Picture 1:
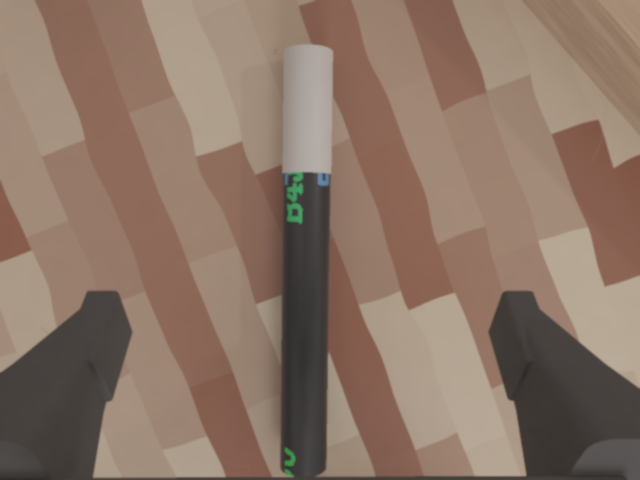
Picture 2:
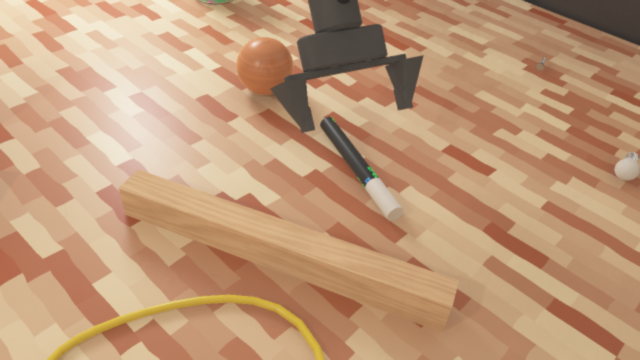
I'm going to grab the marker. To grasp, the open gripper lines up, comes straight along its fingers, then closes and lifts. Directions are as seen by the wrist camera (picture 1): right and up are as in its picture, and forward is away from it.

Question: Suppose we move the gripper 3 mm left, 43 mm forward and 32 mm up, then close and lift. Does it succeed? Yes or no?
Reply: Yes

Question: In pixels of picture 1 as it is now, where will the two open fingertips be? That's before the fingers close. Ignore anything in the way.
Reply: (164, 197) and (444, 198)
